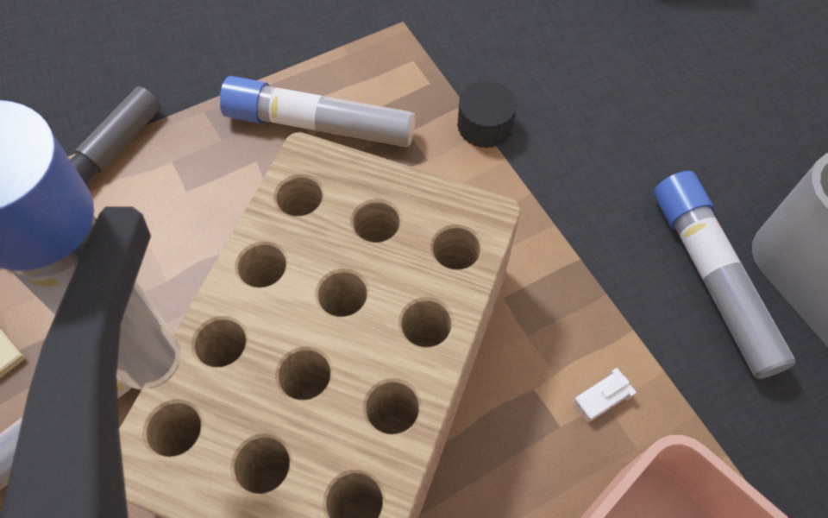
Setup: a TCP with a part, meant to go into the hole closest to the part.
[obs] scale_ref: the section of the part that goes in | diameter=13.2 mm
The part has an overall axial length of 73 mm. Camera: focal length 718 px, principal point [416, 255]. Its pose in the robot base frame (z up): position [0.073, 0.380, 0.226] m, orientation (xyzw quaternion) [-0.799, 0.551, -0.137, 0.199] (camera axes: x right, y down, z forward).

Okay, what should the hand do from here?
Tilt the part's tail end 4° left, pivoting on its tip. Move the part 7.0 mm left and 3.7 mm toward the bottom of the picture. Then push it straight in.
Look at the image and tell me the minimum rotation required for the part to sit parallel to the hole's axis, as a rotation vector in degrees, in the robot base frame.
[-4, 0, 0]
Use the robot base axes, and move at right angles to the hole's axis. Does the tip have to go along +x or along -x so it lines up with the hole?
-x
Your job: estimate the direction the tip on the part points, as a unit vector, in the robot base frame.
[-0.01, 0.07, -1.00]
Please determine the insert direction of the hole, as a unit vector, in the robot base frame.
[0.00, 0.00, -1.00]
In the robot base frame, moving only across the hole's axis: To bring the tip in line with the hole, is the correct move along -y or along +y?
+y
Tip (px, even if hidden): [149, 359]
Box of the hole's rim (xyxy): [145, 402, 200, 456]
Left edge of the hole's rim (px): [145, 428]
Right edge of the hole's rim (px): [200, 428]
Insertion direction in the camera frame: [0.00, 0.47, 0.88]
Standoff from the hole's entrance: 41.4 mm
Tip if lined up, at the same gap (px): [112, 376]
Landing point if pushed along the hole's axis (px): [202, 414]
